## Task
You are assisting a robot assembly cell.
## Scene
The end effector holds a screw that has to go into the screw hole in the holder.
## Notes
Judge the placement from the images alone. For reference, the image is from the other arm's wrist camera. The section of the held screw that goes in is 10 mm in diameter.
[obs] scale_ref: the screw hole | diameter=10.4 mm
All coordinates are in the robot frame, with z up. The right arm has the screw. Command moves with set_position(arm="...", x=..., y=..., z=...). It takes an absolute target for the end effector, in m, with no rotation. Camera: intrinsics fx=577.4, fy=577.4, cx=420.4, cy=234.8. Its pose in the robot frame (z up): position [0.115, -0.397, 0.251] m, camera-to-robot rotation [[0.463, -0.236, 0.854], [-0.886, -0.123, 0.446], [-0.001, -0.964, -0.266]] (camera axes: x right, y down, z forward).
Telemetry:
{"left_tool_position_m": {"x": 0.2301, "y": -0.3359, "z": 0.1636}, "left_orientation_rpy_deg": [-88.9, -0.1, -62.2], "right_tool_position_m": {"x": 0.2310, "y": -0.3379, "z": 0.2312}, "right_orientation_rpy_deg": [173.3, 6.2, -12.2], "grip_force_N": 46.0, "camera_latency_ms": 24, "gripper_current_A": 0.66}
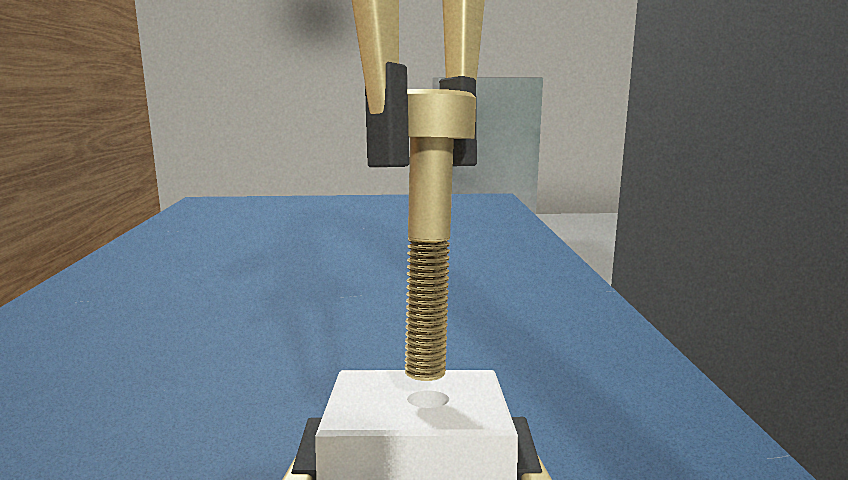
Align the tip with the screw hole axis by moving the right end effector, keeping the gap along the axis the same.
set_position(arm="right", x=0.2342, y=-0.3371, z=0.2307)
